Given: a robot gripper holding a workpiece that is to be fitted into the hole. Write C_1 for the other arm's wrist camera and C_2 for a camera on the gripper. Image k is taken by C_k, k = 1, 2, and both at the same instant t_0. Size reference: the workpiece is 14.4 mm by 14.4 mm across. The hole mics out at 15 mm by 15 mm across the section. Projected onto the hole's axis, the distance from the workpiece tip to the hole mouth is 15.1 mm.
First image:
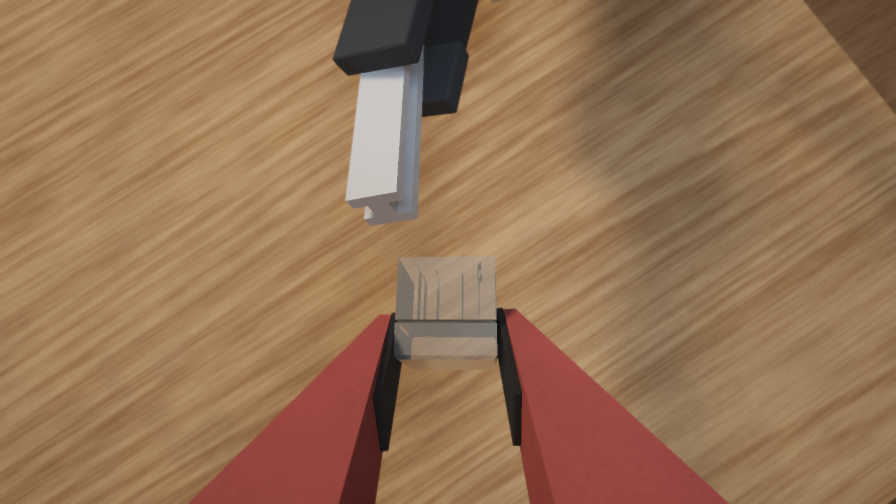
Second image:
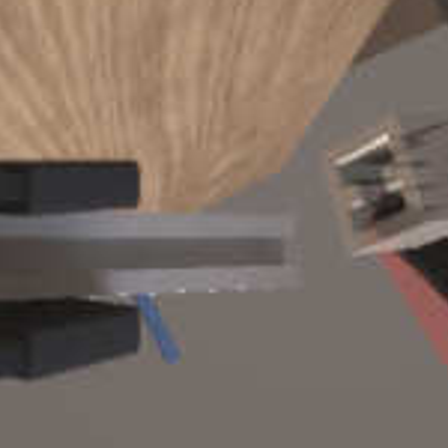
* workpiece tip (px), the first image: (382, 210)
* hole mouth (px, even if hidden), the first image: (450, 271)
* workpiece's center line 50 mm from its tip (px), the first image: (393, 73)
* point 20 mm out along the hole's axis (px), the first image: (451, 205)
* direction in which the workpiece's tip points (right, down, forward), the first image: [-0.01, 0.91, -0.42]
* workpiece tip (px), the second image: (274, 252)
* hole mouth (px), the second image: (370, 185)
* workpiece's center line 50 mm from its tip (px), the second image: (51, 256)
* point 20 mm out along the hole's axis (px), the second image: (302, 188)
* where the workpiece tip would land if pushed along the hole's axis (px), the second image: (325, 247)
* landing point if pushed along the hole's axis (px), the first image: (378, 262)

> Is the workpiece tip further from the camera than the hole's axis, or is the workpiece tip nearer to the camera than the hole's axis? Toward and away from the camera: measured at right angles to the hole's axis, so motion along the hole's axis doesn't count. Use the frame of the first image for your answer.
nearer

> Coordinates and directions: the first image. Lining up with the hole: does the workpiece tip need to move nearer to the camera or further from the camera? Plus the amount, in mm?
further, 5.0 mm

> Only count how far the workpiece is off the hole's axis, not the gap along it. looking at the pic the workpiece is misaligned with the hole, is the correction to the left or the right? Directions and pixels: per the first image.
to the right

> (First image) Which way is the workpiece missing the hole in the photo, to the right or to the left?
It's missing it to the left.

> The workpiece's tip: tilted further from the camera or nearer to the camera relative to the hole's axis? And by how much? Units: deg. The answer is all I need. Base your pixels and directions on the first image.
nearer, 5°

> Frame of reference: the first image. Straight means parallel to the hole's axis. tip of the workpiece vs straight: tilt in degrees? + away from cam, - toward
-5°

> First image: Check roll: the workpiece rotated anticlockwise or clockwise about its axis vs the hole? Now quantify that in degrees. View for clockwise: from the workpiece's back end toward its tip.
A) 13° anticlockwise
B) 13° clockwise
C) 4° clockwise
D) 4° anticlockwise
B

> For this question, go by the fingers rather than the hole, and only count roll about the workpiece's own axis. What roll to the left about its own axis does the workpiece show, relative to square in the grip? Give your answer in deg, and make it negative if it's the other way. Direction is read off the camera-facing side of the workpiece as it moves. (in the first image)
-9

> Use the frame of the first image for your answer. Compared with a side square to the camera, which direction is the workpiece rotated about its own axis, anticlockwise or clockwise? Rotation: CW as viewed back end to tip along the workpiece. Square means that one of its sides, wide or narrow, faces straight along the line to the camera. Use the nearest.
clockwise

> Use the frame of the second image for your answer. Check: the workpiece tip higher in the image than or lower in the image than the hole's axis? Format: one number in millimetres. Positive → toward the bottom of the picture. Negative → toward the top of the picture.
12.6

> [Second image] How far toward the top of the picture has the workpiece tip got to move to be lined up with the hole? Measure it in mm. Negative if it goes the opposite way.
12.6

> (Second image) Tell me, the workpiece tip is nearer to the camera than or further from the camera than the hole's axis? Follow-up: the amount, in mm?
further, 15.2 mm

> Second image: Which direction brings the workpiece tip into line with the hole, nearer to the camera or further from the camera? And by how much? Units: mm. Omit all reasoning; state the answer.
nearer, 15.2 mm
